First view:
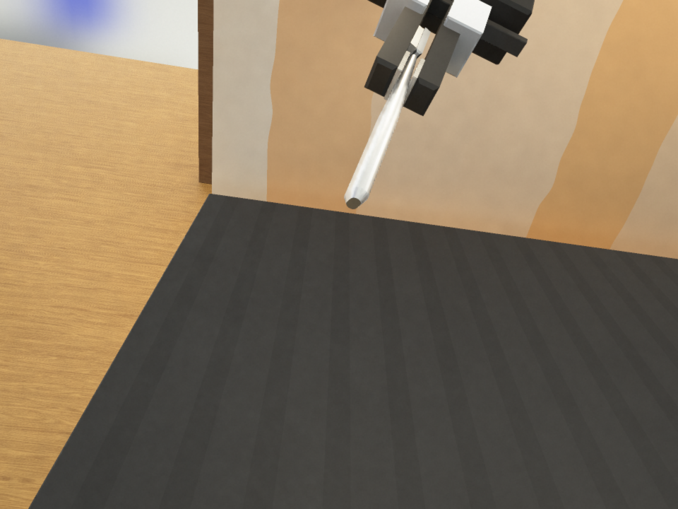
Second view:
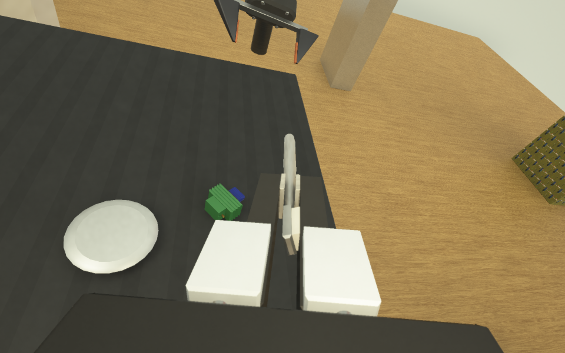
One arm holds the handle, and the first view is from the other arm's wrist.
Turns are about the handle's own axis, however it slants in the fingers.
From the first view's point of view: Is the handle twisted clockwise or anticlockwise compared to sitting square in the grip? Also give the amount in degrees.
Clockwise, 16.4°

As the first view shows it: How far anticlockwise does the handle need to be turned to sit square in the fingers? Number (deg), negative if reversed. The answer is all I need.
16.4
